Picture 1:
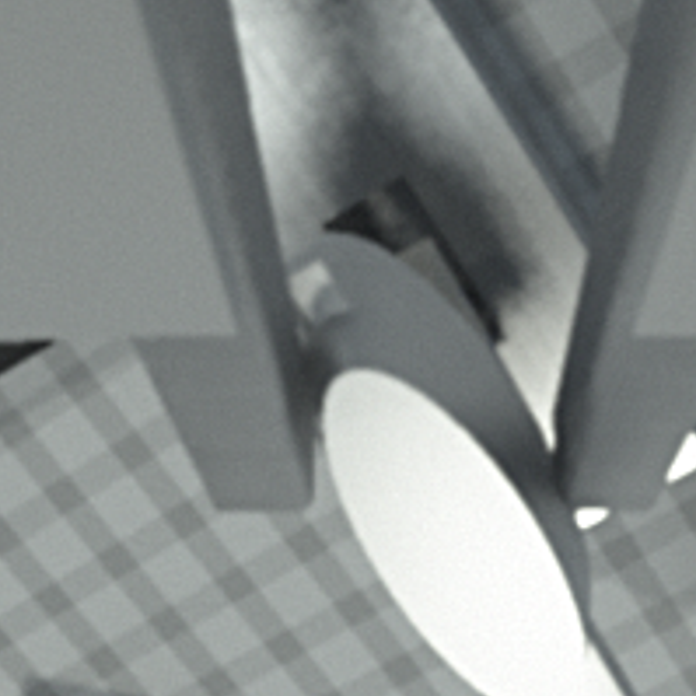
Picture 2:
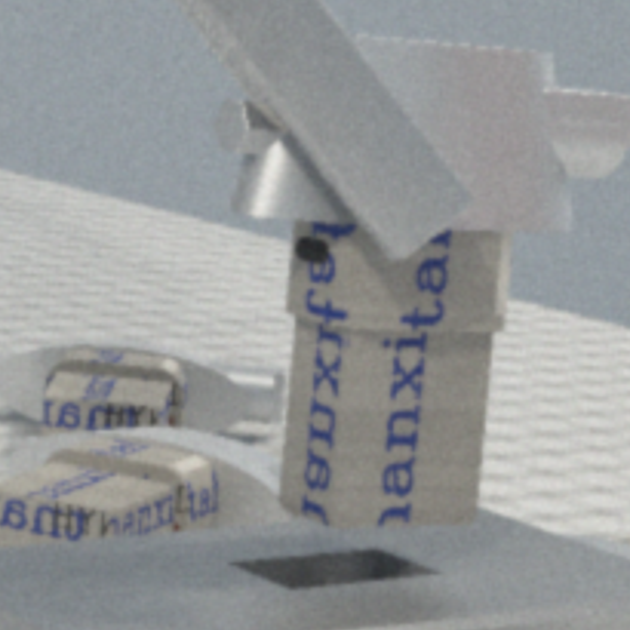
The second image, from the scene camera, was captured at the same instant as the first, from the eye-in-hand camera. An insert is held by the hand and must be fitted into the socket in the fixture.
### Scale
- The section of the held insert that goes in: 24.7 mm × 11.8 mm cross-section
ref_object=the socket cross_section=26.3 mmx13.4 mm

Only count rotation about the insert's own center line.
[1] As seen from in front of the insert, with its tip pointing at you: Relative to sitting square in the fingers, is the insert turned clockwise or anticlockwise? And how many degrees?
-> Clockwise, 29.8°
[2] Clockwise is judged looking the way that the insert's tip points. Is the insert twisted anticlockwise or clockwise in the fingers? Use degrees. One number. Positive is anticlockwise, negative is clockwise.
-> 29.8
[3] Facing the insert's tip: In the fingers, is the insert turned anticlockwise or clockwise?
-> Clockwise
